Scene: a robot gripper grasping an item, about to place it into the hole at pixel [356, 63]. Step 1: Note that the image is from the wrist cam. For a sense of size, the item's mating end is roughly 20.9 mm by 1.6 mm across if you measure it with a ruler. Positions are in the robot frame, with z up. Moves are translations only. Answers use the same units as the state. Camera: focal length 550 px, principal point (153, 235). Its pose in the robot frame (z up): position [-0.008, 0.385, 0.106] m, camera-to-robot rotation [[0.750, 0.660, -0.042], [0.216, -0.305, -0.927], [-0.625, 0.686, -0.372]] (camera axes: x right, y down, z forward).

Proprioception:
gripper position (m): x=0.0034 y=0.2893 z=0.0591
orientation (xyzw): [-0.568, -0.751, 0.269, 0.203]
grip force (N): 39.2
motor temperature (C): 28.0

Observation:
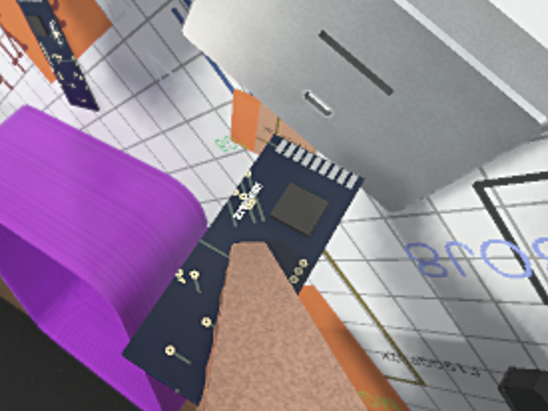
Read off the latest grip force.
39.2 N
